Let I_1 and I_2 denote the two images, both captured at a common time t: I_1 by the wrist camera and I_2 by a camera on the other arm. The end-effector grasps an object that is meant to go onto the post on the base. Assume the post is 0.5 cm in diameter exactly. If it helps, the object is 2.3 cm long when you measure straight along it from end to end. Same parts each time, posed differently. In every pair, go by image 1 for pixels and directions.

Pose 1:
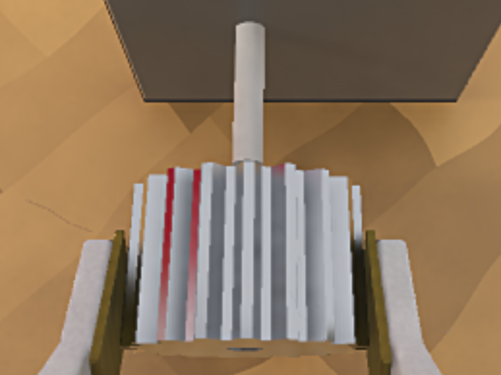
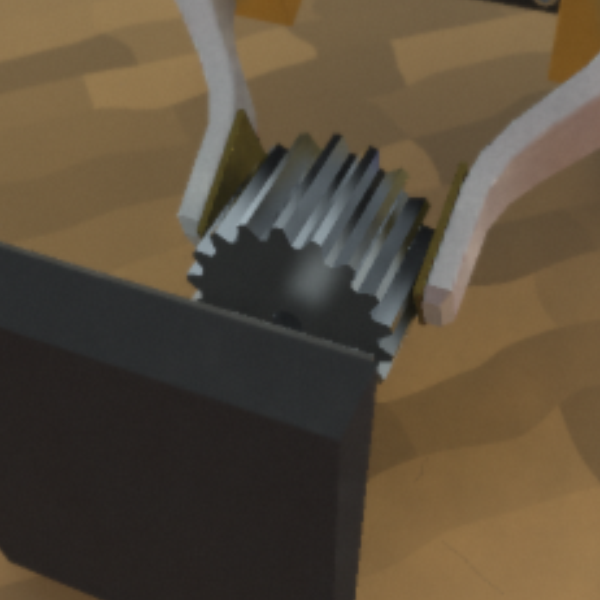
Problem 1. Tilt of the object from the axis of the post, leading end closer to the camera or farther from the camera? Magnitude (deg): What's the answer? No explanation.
0 degrees
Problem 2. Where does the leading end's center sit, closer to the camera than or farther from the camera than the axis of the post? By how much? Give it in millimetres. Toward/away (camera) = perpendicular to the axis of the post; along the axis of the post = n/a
0.0 mm
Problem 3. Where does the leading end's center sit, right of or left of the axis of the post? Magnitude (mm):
0.0 mm
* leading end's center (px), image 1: (247, 193)
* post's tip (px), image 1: (247, 164)

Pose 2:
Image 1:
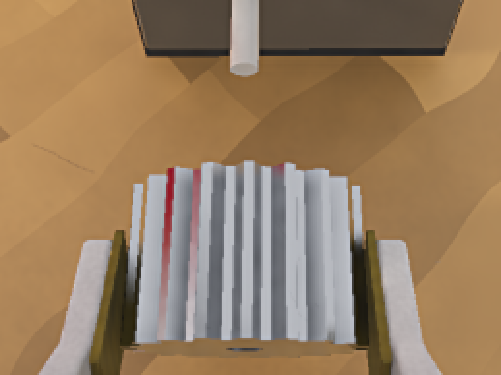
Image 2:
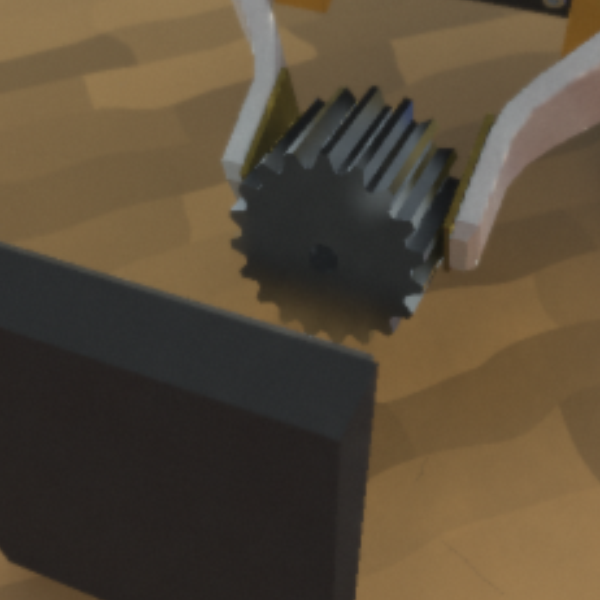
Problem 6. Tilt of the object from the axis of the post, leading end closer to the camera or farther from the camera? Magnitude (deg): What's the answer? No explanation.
closer, 5 degrees
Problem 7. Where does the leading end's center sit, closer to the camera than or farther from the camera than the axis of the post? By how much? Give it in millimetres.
farther, 0.9 mm
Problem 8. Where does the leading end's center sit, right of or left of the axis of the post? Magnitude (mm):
right, 0.9 mm
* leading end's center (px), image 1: (247, 193)
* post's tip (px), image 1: (244, 69)

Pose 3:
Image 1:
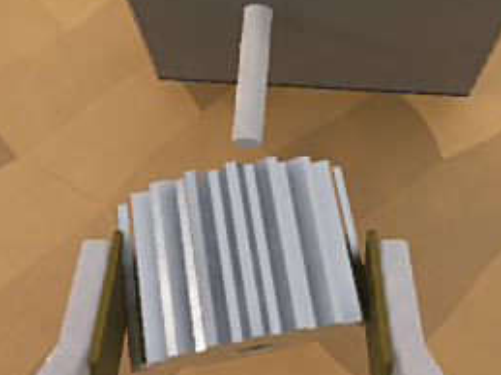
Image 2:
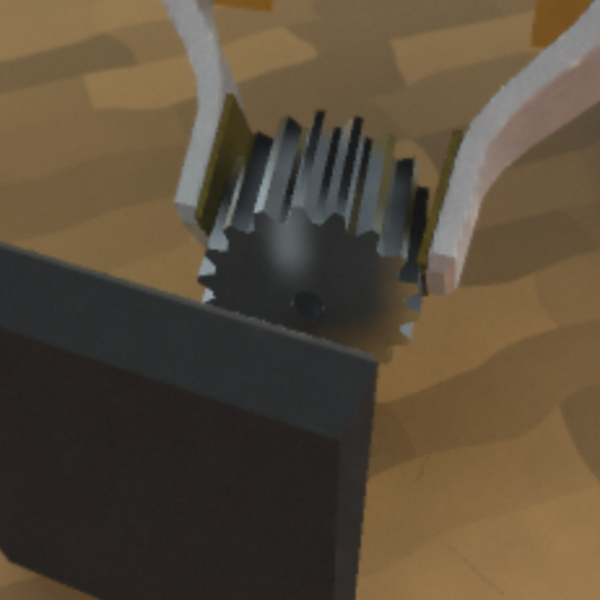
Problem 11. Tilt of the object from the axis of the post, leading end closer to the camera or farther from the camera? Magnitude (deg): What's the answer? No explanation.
farther, 1 degree
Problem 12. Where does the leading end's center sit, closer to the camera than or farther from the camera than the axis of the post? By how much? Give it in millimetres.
closer, 0.9 mm
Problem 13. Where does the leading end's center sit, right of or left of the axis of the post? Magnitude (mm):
left, 1.9 mm
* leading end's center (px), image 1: (230, 194)
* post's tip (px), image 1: (246, 142)

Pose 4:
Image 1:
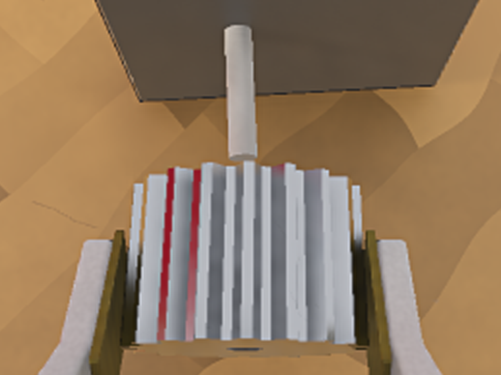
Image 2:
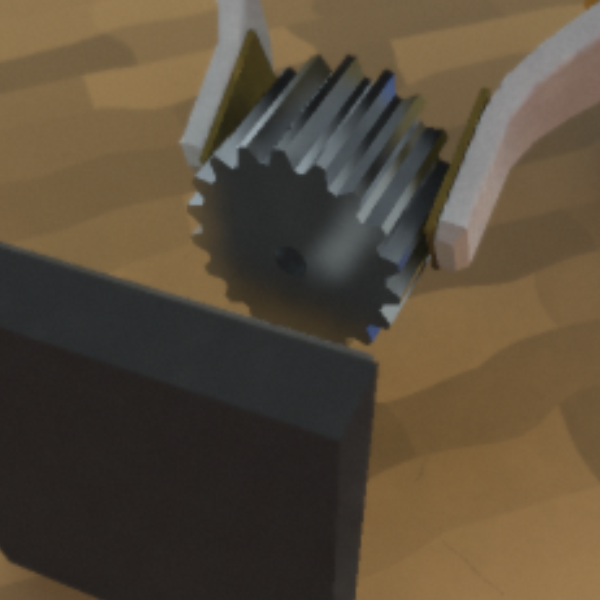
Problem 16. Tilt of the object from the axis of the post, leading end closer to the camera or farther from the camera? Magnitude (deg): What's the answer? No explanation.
farther, 1 degree
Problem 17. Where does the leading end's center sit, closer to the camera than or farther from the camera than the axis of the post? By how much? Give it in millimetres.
closer, 9.5 mm
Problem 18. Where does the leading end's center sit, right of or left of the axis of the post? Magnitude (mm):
right, 0.5 mm
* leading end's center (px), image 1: (247, 193)
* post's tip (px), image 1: (243, 157)

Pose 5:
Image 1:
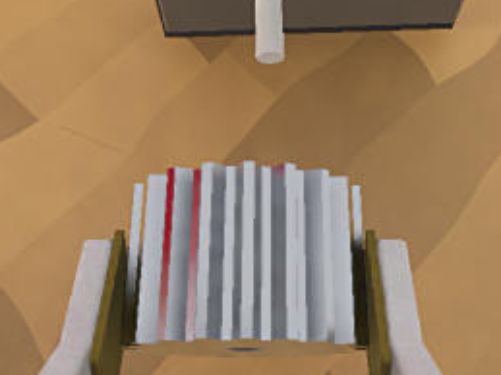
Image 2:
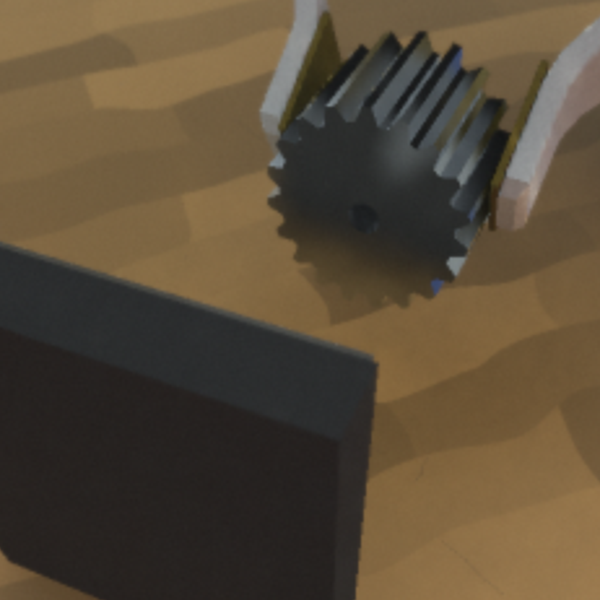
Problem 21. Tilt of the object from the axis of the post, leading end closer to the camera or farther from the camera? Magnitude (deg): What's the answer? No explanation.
closer, 2 degrees
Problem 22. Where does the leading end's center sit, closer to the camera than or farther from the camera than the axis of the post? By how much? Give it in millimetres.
closer, 5.5 mm
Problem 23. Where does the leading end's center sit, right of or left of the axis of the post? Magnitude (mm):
left, 4.6 mm
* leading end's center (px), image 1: (247, 193)
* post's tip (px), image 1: (270, 57)

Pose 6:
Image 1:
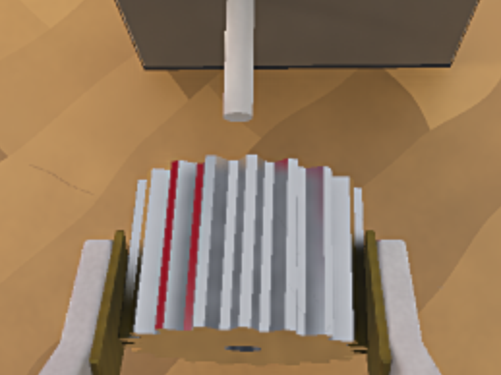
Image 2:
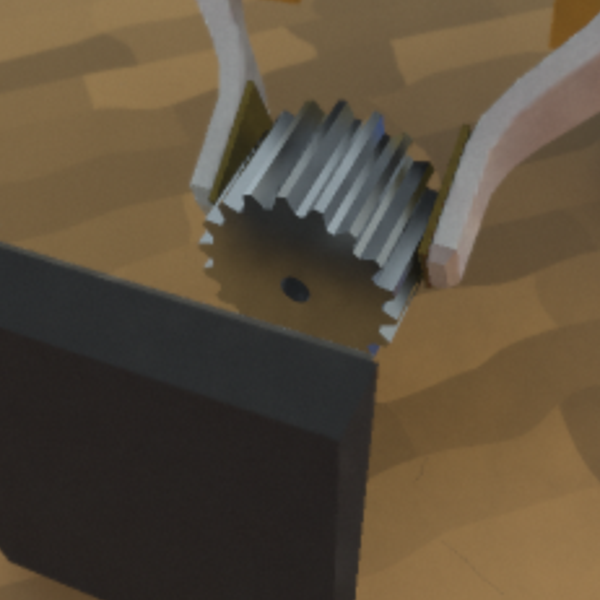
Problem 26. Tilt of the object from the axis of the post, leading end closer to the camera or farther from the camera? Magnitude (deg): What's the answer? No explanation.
farther, 4 degrees
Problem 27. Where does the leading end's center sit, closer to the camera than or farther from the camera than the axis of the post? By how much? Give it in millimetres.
farther, 0.4 mm
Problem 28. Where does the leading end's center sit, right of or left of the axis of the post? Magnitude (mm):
right, 2.2 mm
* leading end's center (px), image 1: (249, 194)
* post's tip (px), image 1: (237, 117)
